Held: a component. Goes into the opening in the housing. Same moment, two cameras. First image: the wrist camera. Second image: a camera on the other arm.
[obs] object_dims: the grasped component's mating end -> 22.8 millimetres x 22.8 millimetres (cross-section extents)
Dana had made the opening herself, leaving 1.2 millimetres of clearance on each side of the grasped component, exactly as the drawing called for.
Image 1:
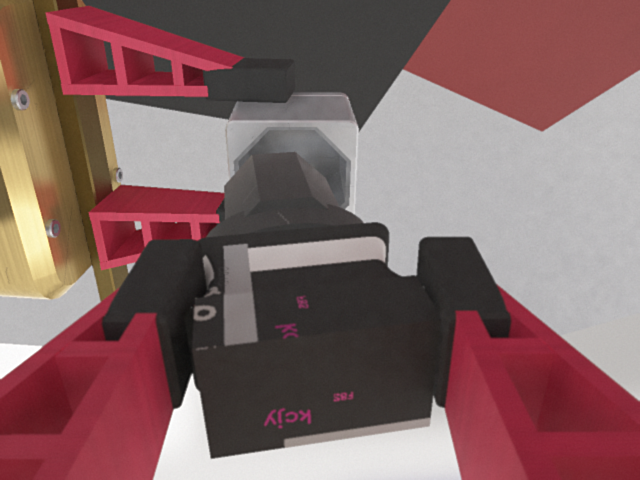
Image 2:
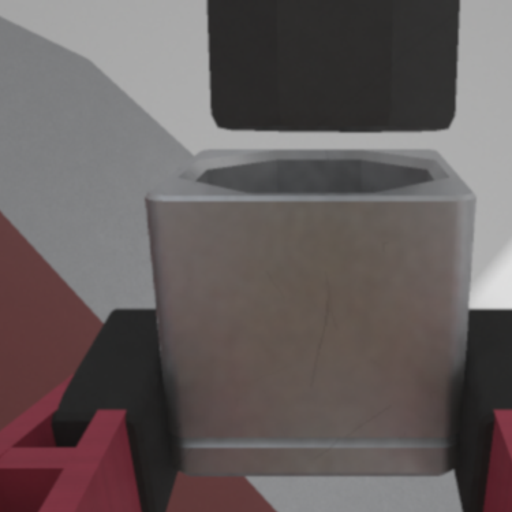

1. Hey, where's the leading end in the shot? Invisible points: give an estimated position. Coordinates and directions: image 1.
(276, 198)

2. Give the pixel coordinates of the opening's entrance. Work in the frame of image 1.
(292, 183)

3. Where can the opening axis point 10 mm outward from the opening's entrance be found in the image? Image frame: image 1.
(292, 200)

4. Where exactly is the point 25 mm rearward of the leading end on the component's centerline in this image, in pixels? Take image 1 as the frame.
(288, 251)

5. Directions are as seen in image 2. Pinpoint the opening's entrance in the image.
(315, 168)

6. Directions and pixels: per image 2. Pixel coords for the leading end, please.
(332, 129)

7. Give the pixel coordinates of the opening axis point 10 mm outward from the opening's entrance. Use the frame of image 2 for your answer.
(314, 68)

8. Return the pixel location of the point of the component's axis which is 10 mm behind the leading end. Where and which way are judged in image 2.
(333, 22)

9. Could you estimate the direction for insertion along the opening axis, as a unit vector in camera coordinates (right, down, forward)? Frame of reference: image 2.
[0.00, 0.93, 0.37]

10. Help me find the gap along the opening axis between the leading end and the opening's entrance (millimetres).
4.4

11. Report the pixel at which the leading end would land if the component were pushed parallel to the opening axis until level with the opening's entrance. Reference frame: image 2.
(333, 174)

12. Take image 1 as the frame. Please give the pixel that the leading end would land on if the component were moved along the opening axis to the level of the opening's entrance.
(276, 191)

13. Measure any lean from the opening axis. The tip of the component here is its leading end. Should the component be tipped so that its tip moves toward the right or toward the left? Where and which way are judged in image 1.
Its tip should move toward the right.

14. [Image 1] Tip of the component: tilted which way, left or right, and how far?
7.9° to the left

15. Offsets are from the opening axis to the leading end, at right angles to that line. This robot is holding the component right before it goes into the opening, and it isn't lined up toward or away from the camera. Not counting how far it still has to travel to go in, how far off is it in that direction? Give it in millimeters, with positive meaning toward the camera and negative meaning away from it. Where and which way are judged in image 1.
-2.3 mm

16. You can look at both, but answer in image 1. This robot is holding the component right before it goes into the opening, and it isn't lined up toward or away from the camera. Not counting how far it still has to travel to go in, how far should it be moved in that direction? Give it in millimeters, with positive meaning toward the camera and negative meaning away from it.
+2.3 mm

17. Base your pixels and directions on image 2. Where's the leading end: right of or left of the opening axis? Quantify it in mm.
1.8 mm right

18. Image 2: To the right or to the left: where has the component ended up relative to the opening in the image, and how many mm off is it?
To the right, 1.8 mm
